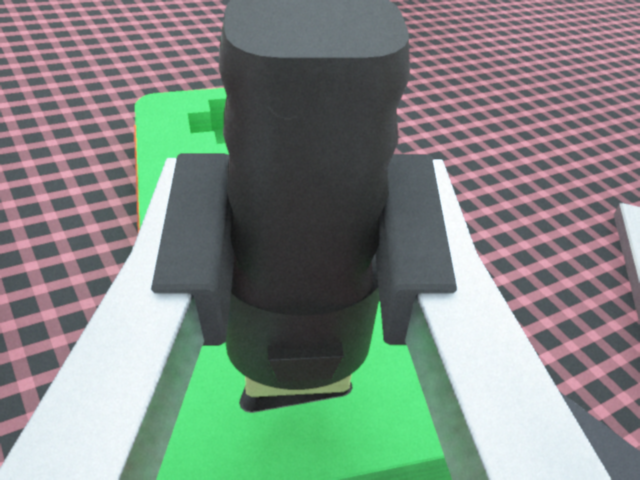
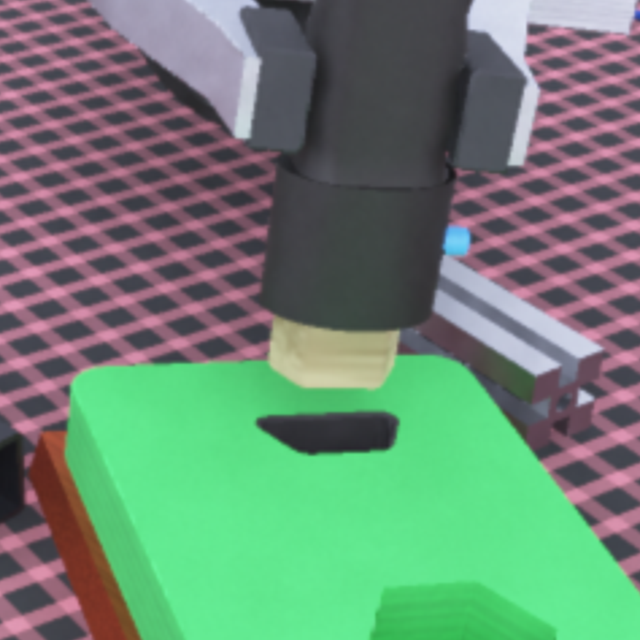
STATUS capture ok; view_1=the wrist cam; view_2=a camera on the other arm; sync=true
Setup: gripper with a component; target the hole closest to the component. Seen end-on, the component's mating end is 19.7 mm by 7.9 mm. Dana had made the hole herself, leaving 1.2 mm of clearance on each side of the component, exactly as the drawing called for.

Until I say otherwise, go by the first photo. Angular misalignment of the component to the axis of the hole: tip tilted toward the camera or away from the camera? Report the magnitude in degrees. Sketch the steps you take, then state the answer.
Tip at [296, 376]
50 mm back along its center line: [307, 183]
If it were straight, that would be at [300, 167]
The difference has a component of 15.1 px toward the camera
At about 4.31 px/mm, that's 15.1 / 4.31 = 3.5 mm
Its back end leans asin(3.5 / 50) = 4° that way, so its tip points away from the camera
Answer: 4 degrees away
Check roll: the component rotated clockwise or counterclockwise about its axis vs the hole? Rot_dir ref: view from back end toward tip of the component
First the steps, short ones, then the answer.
Across its tip, its midline runs from [249, 379] to [343, 374]
Matched to the hole, that would run from [249, 384] to [342, 369]
So it's rolled about 8° clockwise
Answer: Clockwise
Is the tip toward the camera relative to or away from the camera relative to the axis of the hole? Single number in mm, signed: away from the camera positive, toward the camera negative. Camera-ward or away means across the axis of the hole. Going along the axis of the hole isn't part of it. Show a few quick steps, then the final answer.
The first photo: tip at [296, 376], hole at [293, 380]
The second photo: tip at [335, 376], hole at [334, 432]
Let g be the gap along the axis, d the offset away from the first photo's camera, and s the offset to the right in the first photo
s ≈ 0.6 mm
In the first photo it looks 0.8 mm out along the axis: 0.57 g + 0.82 d = 0.8
In the second photo it looks 8.2 mm out along the axis: 0.87 g - 0.49 d - 0.11 s = 8.2
Solving: g = 7.2 mm, d = -4.0 mm
Answer: -4.0
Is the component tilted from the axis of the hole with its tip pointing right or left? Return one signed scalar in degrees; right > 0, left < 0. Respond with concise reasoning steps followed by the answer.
Tip at [296, 376]
50 mm back along its center line: [307, 183]
If it were straight, that would be at [300, 167]
The difference has a component of 7.2 px right
At about 7.19 px/mm, that's 7.2 / 7.19 = 1.0 mm
Its back end leans asin(1.0 / 50) = 1° that way, so its tip points left
Answer: -1
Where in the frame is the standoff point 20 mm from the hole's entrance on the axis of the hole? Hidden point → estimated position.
[294, 317]
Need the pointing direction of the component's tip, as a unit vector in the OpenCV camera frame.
[-0.06, 0.68, 0.73]
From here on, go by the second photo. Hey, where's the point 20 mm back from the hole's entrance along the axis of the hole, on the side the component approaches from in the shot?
[357, 314]
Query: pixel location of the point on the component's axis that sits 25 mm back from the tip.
[359, 219]
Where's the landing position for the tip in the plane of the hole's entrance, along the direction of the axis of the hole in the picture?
[327, 418]
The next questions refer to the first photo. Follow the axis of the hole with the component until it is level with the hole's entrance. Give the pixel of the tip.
[296, 398]
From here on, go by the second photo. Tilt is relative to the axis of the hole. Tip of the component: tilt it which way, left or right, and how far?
2° to the left
